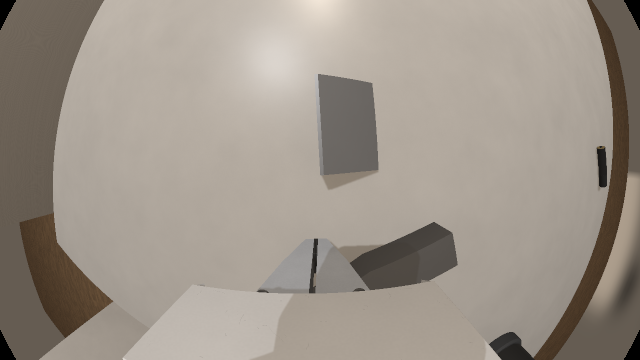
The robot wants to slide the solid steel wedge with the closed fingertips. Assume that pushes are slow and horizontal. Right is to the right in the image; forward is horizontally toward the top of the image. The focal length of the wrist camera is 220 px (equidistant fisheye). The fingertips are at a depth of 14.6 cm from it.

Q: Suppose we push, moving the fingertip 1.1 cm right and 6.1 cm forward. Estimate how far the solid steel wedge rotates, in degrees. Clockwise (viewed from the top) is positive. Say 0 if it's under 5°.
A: 0

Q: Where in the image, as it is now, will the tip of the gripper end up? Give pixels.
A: [333, 157]

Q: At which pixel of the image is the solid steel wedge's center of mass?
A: [340, 125]

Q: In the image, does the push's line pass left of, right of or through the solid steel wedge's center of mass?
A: Through it

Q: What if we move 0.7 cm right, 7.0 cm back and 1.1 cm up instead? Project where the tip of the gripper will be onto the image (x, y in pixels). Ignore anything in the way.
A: [326, 332]

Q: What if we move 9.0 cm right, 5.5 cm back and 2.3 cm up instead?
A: [434, 316]
